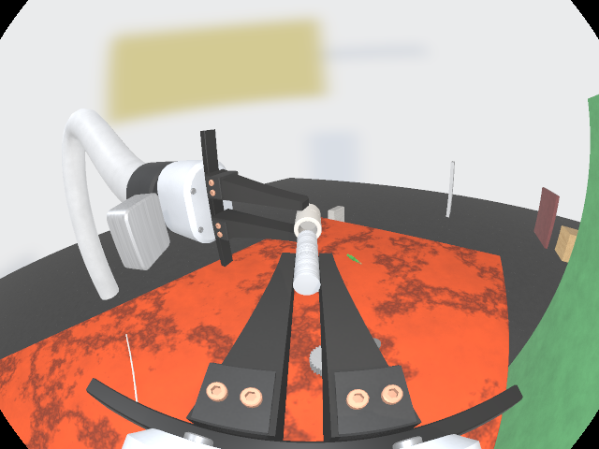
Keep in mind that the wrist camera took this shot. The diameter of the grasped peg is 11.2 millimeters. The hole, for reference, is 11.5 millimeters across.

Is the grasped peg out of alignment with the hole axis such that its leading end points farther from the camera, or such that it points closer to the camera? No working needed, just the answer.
farther

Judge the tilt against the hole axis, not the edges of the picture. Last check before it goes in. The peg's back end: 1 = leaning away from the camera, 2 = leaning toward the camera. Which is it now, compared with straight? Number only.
2

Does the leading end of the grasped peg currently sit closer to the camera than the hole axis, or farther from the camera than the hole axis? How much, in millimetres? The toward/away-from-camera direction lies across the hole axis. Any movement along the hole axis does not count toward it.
1 mm farther

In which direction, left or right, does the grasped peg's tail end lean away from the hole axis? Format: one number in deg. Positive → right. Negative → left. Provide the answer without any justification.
1

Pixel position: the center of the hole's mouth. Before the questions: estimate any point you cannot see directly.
[307, 230]

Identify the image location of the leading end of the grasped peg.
[307, 239]

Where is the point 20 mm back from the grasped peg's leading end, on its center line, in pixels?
[307, 258]

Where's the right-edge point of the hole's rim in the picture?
[317, 230]

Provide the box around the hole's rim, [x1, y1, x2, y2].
[298, 221, 317, 238]

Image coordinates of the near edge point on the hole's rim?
[308, 221]

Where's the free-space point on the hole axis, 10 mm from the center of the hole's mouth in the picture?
[307, 238]

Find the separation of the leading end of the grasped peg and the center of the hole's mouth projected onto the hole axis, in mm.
10

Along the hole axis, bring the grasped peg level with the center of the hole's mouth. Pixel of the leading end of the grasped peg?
[307, 231]

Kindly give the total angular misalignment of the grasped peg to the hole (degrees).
2

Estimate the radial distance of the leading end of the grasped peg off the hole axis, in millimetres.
1
